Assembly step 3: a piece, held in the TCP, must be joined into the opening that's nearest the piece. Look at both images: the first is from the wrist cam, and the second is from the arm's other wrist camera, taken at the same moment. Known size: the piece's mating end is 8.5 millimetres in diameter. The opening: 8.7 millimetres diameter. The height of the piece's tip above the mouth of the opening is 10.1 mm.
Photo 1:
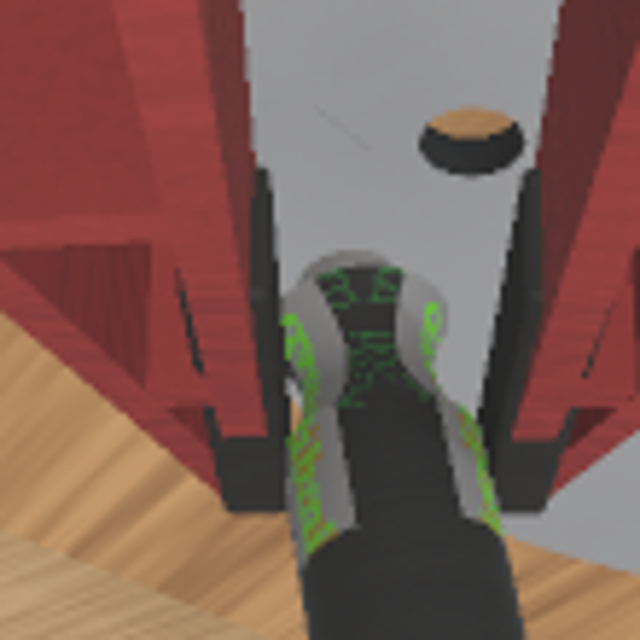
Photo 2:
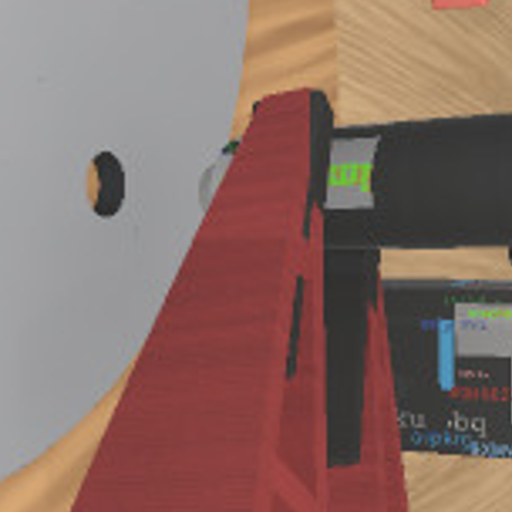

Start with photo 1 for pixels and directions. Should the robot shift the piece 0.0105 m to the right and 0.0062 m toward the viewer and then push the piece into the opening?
Not yet. Swing the piece's tail end 8 degrees to the left and 4 degrees away from the viewer, pivoting on its tip. Then make that move, and push it straight in.
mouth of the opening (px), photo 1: (472, 143)
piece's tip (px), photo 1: (347, 282)
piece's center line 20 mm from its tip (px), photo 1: (384, 470)
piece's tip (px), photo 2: (217, 193)
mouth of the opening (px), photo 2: (106, 184)
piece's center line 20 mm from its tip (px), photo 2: (339, 188)
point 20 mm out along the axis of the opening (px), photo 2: (236, 182)
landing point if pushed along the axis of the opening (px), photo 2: (157, 193)
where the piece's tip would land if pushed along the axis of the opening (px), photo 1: (347, 192)
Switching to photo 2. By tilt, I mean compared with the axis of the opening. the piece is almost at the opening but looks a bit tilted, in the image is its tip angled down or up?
its tip is angled down.
